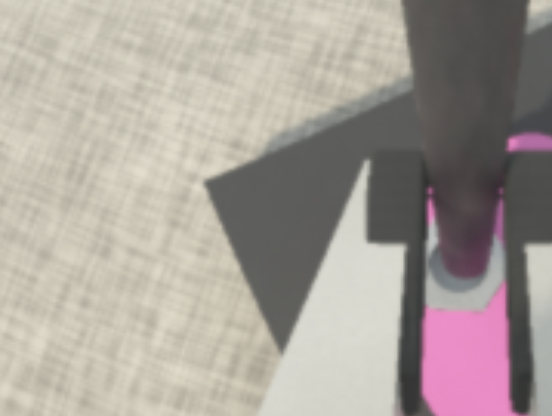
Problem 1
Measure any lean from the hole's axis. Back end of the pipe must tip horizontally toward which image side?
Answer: Right
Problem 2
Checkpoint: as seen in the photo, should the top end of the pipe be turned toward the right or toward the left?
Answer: right
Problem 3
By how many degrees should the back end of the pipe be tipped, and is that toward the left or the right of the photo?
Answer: 2°, toward the right.
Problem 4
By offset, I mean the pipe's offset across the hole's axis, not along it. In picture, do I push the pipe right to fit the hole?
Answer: No
